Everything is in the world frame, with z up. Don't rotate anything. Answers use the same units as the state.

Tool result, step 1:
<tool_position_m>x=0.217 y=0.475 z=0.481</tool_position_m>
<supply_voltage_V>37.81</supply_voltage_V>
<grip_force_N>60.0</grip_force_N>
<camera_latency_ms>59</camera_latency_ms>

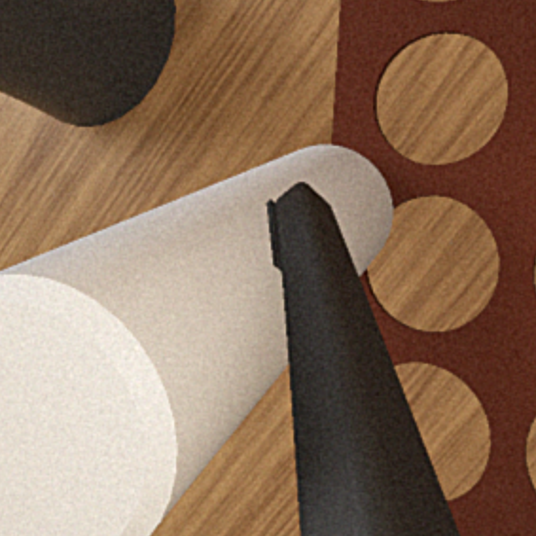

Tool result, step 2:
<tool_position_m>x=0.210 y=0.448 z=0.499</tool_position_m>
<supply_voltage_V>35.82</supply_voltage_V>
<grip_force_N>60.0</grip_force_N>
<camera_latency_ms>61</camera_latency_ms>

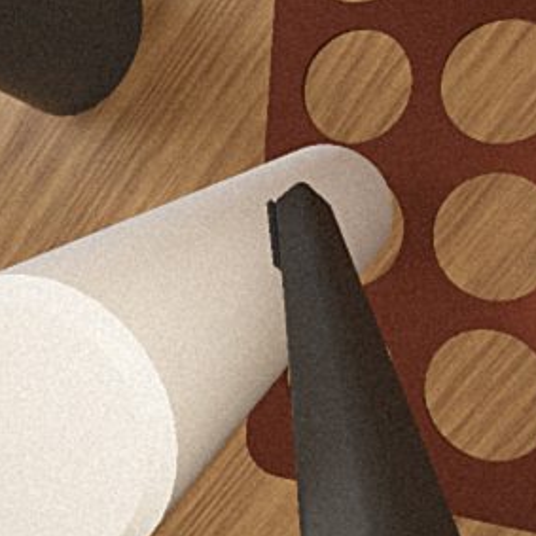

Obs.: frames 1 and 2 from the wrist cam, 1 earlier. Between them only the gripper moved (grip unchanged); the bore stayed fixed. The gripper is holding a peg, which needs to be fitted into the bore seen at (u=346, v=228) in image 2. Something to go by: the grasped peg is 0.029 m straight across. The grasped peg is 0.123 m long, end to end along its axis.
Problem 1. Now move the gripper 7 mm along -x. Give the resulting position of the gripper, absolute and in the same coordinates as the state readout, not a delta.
x=0.203 y=0.448 z=0.499
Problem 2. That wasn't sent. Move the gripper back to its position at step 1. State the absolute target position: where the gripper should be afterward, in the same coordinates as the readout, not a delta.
x=0.217 y=0.475 z=0.481
